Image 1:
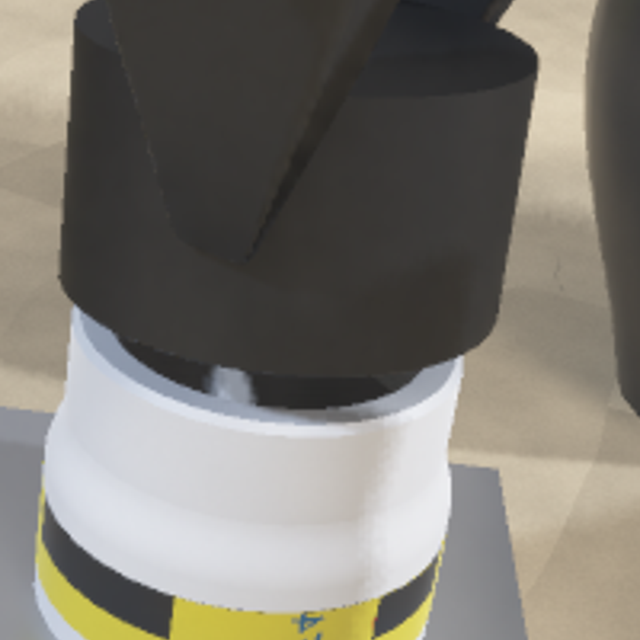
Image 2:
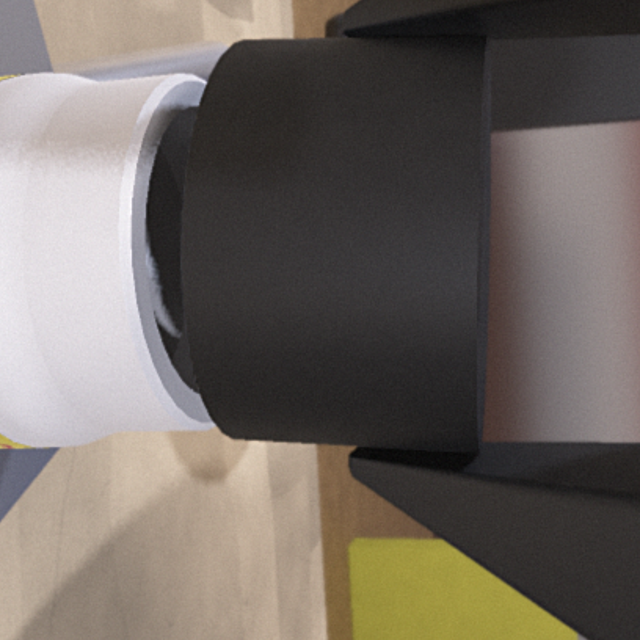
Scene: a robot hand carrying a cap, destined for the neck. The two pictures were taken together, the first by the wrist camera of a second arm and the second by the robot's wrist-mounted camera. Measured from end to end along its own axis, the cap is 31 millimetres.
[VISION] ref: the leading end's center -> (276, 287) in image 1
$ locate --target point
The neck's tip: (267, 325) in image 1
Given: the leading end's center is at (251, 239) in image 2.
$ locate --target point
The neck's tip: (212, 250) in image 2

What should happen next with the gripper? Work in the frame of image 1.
Swing the cap's tail end 5° to the near side, pivoting on its leading end. Shift the cap 1.4 mm to the far side. Then push it straight on.
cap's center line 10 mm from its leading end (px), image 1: (285, 208)
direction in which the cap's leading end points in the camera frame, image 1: [-0.07, 0.92, 0.39]
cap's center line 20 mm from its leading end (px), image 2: (400, 242)
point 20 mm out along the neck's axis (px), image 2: (355, 242)
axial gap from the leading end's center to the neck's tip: 6.0 mm
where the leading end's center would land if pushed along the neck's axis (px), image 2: (209, 242)
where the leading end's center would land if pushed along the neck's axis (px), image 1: (269, 331)
